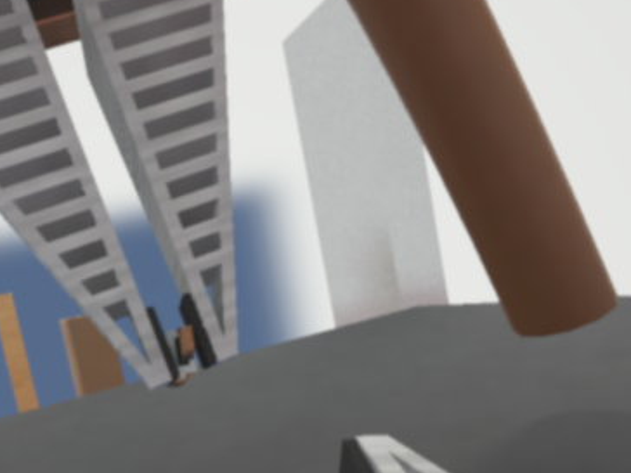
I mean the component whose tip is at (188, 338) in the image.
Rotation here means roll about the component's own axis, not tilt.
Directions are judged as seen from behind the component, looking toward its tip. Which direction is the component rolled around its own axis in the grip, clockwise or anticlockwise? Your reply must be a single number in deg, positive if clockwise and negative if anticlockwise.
-12
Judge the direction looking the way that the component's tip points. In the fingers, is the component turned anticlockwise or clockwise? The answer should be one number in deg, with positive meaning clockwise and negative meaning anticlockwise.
-12
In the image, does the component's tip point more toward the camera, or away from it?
toward
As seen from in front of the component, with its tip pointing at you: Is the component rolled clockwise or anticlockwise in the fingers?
clockwise
